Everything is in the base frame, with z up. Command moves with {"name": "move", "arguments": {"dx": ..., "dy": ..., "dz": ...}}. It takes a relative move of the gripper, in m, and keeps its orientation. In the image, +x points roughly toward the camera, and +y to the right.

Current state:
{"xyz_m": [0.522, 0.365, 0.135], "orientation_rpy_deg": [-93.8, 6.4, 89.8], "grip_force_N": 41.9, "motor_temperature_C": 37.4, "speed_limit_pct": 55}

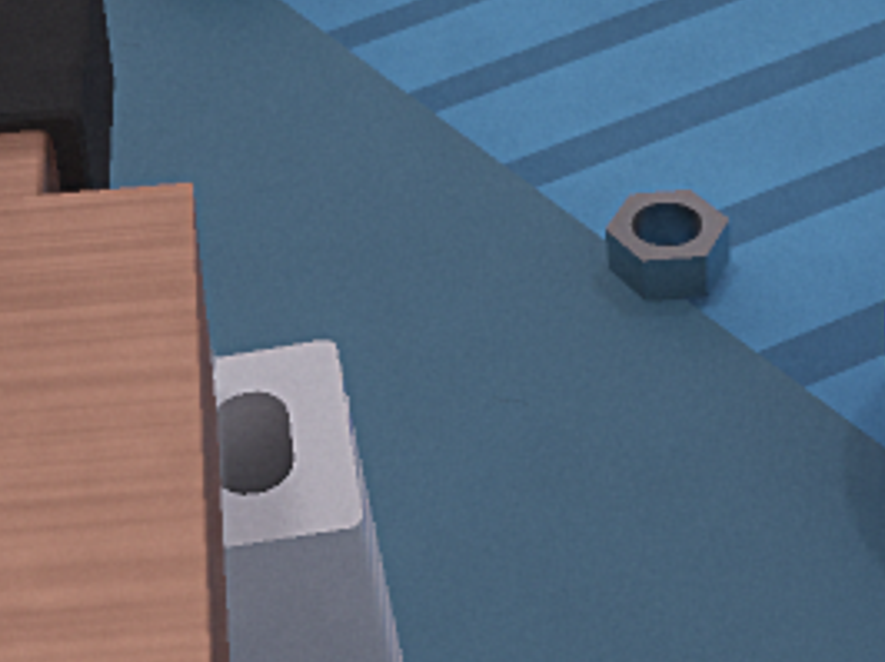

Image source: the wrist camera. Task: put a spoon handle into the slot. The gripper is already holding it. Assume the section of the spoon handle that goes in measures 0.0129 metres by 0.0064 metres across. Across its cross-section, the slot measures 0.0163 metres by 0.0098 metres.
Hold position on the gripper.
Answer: {"name": "move", "arguments": {"dx": 0.000, "dy": 0.000, "dz": 0.000}}
